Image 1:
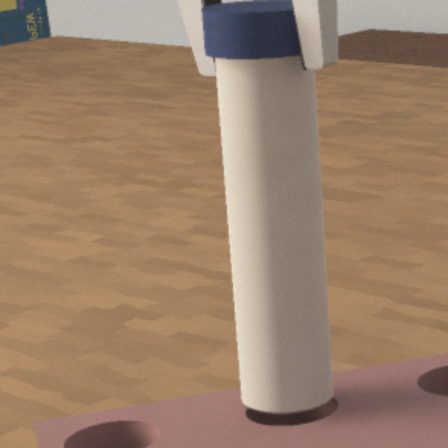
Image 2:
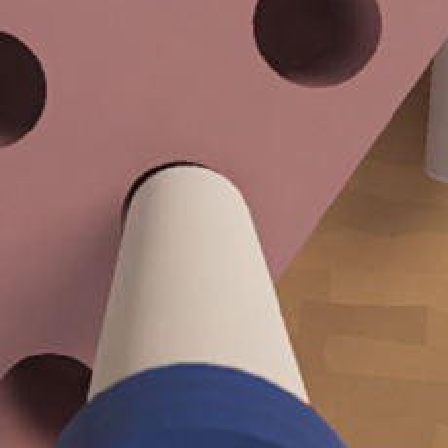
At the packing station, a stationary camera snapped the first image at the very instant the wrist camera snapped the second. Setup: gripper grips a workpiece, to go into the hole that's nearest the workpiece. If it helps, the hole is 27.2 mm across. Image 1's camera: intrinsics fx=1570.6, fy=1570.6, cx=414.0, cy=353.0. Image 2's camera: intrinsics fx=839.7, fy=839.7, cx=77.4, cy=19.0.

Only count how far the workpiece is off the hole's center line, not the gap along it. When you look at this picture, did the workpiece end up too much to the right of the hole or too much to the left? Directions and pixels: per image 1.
left

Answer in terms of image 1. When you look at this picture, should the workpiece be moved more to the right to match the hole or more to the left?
right

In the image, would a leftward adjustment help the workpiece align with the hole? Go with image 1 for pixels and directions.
No

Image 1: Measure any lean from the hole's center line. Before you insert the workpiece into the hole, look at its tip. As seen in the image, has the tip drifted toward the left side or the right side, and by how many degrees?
The left side, 2 degrees

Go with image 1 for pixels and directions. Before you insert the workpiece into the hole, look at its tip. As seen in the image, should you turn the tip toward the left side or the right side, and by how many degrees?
The right side, 2 degrees

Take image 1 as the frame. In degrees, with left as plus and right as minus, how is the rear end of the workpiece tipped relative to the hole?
-2°

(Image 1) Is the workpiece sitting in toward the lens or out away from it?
out

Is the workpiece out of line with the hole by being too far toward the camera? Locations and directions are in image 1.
No
